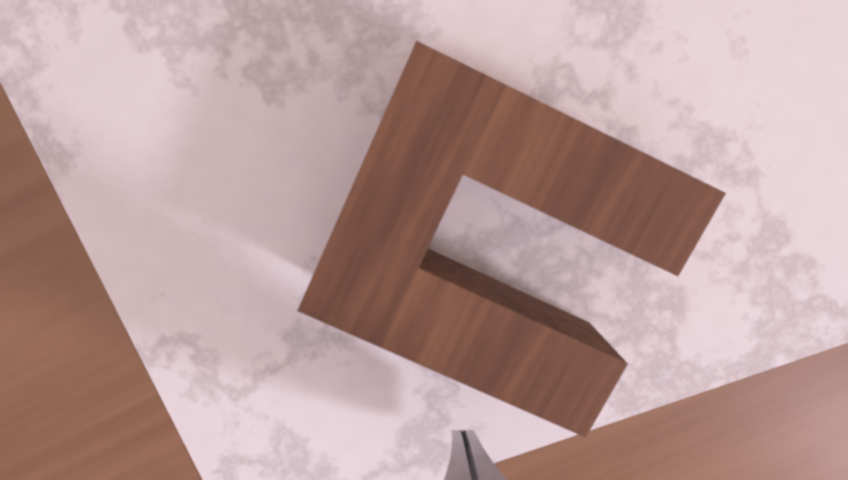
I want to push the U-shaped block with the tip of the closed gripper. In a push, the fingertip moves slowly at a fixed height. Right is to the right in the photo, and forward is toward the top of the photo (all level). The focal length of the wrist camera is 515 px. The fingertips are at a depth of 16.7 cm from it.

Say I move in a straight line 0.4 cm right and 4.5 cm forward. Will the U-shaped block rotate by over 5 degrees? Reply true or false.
false

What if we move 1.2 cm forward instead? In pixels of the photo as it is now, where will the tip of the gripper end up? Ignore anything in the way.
(462, 417)

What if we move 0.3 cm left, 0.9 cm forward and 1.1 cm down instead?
(451, 410)

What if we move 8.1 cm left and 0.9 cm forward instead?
(211, 425)
